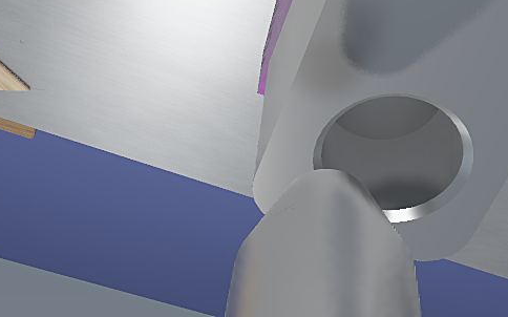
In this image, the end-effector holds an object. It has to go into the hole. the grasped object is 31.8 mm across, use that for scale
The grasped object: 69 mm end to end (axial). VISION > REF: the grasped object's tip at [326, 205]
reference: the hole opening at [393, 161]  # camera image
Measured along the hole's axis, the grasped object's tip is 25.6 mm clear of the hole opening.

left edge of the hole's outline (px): [321, 165]
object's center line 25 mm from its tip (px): [323, 305]
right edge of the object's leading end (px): [371, 203]
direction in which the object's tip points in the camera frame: [0.03, -0.41, 0.91]
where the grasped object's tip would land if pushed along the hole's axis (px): [326, 128]
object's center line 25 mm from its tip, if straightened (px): [327, 309]
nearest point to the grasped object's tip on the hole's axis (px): [403, 241]

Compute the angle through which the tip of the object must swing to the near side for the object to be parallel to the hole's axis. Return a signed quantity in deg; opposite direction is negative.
2

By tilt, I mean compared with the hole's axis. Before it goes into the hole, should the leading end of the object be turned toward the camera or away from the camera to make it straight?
toward

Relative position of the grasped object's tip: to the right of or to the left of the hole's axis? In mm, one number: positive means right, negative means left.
-14.8

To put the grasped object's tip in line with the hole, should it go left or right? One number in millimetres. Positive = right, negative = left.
14.8

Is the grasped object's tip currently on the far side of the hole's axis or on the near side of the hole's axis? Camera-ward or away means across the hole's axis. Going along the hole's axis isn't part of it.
near side
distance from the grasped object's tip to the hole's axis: 18.3 mm
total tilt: 3°
